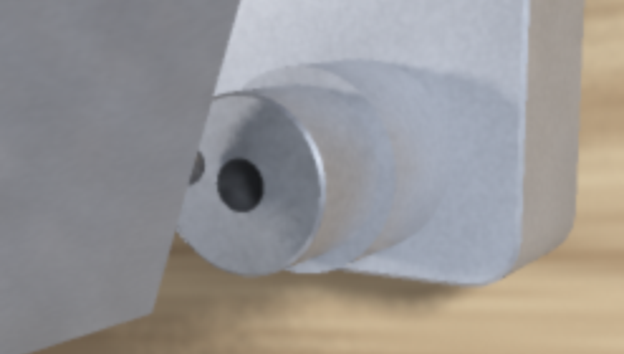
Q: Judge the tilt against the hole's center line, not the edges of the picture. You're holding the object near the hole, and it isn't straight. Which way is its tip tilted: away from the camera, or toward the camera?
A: toward
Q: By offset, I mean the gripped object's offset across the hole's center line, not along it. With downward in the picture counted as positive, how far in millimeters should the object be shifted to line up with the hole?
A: +3.3 mm
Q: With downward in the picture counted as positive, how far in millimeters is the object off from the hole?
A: -3.3 mm
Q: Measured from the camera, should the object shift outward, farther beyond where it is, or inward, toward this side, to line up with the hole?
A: Inward
